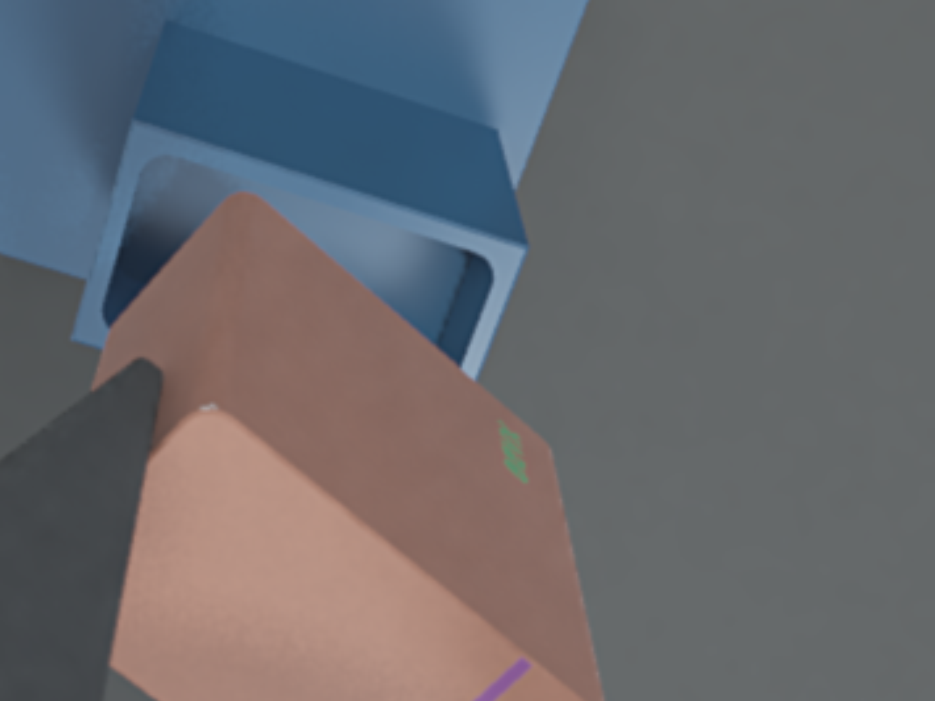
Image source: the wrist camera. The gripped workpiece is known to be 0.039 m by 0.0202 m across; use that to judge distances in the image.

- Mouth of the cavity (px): x=297, y=295
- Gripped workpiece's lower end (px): x=332, y=399
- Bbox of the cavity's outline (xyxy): [95, 147, 502, 432]
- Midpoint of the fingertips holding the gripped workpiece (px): x=341, y=559
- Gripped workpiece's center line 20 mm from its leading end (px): x=330, y=494
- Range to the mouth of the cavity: 22.3 cm
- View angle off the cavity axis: 20°
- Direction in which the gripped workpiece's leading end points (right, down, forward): [0.01, -0.48, 0.88]
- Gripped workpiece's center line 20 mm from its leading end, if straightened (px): x=332, y=494
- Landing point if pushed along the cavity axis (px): x=332, y=249
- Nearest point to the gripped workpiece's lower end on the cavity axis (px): x=289, y=452

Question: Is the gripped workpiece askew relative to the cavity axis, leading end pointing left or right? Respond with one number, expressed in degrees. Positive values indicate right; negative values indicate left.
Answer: 1

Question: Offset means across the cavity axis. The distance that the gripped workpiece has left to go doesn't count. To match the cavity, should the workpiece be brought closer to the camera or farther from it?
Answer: Farther

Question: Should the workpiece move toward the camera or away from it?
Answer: away

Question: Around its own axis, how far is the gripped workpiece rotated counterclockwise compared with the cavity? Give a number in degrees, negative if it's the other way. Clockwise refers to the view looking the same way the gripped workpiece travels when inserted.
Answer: -24
